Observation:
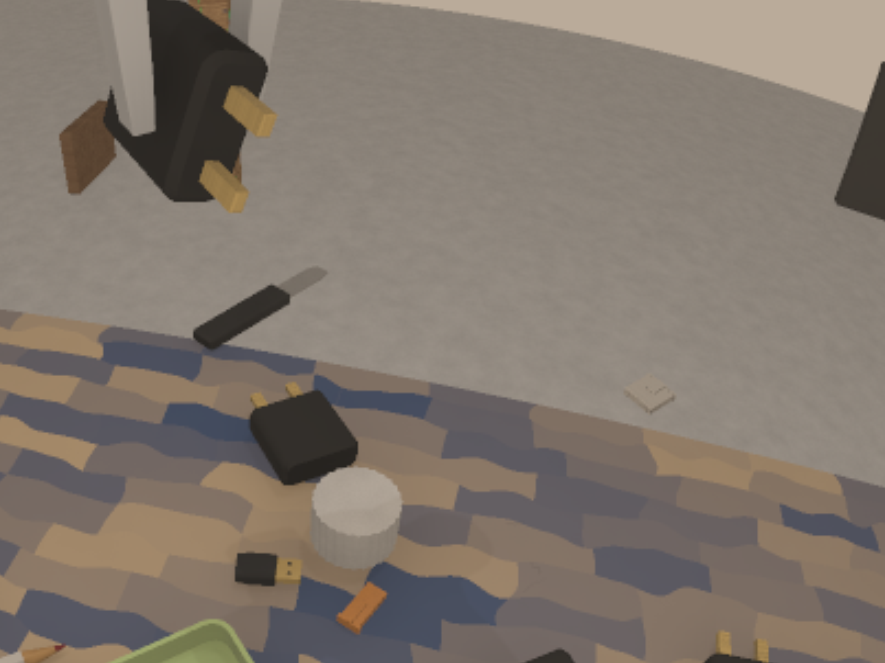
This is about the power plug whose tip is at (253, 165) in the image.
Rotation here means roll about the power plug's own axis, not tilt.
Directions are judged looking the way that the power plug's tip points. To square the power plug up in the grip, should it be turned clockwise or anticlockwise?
Clockwise

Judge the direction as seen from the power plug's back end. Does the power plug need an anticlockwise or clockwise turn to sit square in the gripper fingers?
Clockwise

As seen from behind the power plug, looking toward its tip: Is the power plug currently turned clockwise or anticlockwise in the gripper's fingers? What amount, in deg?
Anticlockwise, 18°
